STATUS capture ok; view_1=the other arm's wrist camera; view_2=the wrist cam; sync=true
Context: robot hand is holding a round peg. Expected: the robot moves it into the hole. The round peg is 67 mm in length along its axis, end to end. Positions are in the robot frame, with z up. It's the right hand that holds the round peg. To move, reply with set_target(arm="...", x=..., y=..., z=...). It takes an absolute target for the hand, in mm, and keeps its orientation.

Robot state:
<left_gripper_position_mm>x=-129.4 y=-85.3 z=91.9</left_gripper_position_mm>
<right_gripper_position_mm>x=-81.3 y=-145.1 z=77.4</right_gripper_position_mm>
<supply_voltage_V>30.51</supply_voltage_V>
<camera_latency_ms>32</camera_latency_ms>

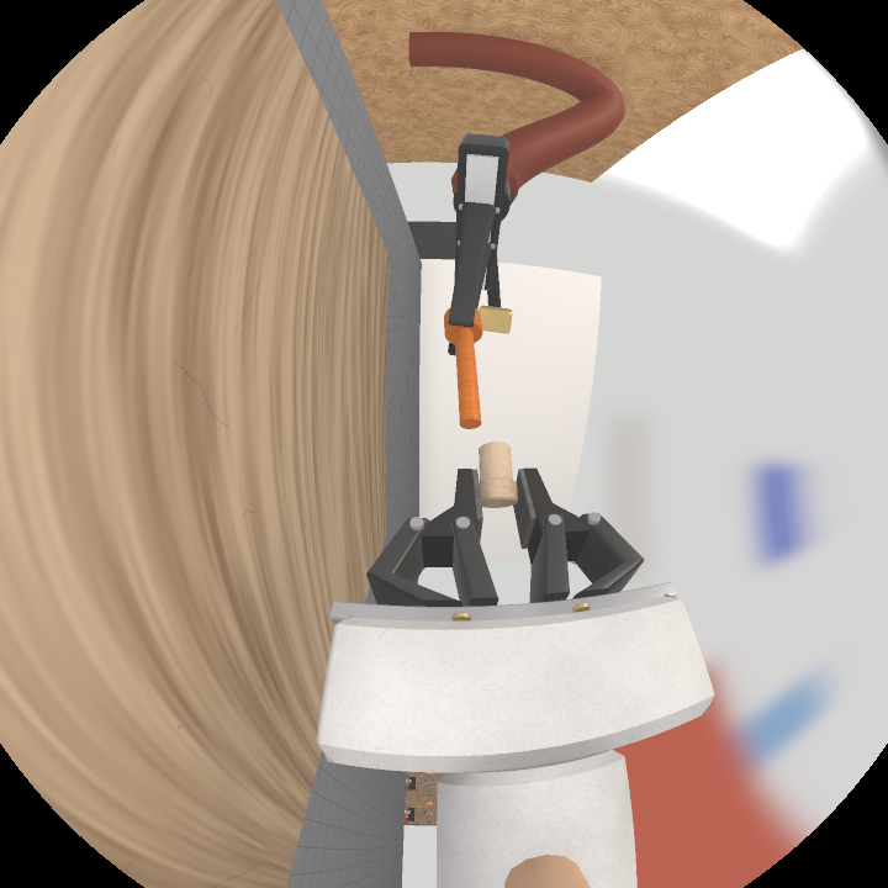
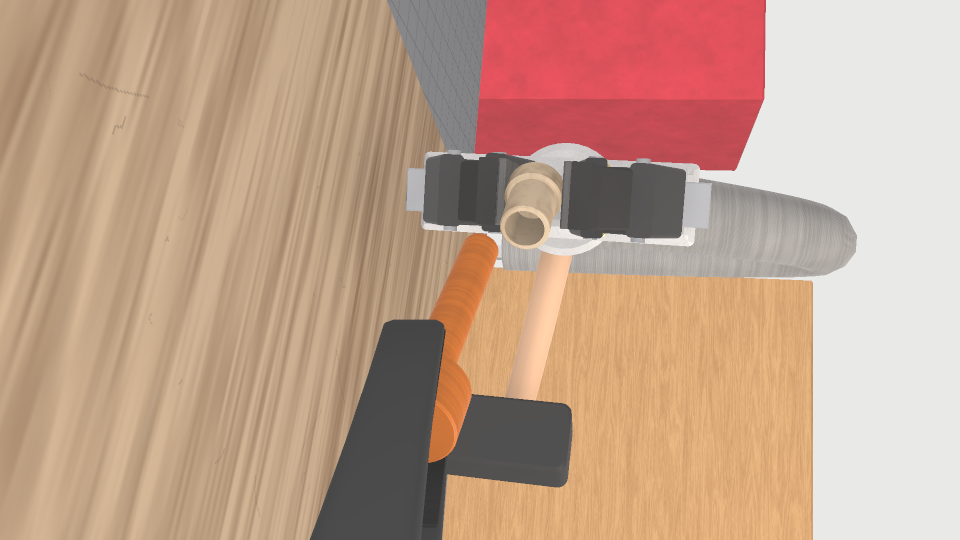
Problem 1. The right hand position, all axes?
x=-81.3 y=-145.1 z=77.4
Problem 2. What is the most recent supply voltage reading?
30.51 V
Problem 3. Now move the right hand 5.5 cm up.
set_target(arm="right", x=-81.3, y=-145.1, z=132.4)
